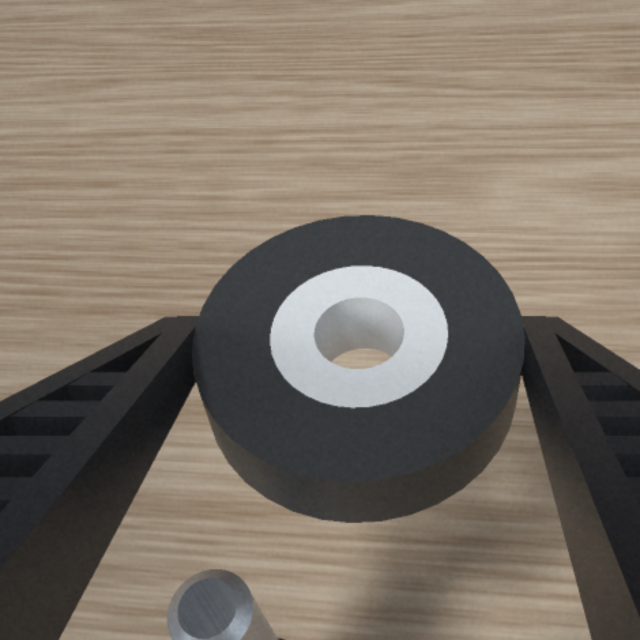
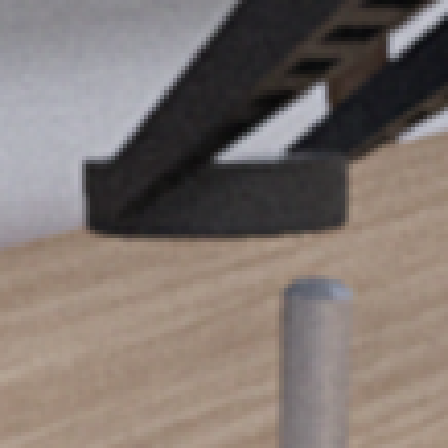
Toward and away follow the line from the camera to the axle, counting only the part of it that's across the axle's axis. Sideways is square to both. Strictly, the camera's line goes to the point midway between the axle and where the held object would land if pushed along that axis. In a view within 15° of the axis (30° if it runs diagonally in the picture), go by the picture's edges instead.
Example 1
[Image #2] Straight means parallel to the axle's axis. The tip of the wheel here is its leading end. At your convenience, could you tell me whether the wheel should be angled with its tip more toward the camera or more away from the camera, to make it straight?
Away
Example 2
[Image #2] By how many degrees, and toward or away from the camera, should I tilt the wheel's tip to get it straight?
3 degrees, away from the camera.
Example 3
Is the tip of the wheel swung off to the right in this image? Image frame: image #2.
Yes.
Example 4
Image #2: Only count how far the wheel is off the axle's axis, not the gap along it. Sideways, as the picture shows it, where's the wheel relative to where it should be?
Too far left
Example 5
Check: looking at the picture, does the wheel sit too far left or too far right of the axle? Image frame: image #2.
Too far left
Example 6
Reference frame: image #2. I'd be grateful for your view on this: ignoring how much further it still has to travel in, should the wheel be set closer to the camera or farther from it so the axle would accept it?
closer
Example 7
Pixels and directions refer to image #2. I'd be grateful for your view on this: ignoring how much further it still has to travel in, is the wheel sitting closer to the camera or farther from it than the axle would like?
farther
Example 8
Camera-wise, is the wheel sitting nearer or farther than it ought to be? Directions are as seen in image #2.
farther
